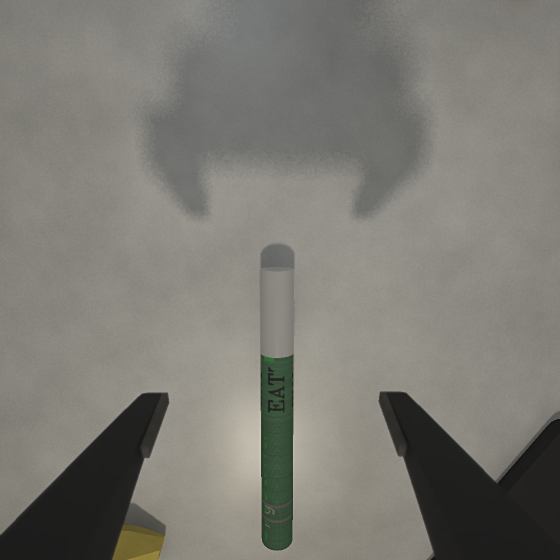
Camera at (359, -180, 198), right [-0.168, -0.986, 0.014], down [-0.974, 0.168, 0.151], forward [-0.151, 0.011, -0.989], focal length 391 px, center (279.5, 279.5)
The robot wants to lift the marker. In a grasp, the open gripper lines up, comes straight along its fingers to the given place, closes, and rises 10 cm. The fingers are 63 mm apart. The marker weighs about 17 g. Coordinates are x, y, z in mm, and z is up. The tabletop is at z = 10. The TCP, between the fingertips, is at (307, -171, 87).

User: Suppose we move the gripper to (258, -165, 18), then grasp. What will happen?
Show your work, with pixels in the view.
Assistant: Open fingertips: (214, 429) and (341, 429)
Their height above the table: 8 mm
Way in: clear.
The fingers overlap it by 9 mm from their tips.
Width at the pads: 15 mm
Once gripped, the pads press on it head-on.
Weight: about 17 g
Center of mass: (277, 410)
The pads can hold that.
Answer: It's held firmly, and lifts cleanly.
